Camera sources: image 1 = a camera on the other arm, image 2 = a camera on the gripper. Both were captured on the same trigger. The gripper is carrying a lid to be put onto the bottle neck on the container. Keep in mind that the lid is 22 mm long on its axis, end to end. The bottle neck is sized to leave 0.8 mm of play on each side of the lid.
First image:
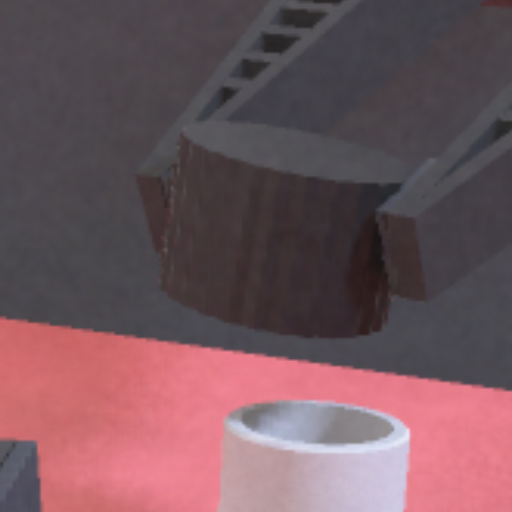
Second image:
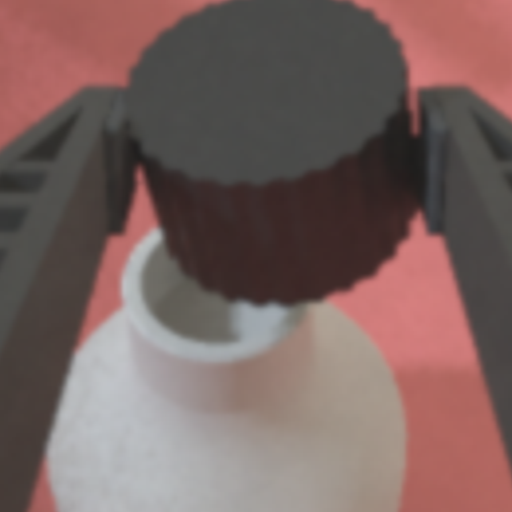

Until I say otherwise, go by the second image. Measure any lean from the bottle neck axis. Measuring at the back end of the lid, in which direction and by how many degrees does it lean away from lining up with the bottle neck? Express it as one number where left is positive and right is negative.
+8°

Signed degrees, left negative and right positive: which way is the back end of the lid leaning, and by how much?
-8°

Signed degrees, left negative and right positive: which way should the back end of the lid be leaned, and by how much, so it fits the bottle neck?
+8°

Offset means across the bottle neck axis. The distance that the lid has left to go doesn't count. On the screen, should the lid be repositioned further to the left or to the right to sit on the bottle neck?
It should be repositioned further to the left.

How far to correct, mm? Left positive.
9.4 mm

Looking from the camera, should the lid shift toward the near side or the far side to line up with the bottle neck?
Far side

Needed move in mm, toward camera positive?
-1.1 mm
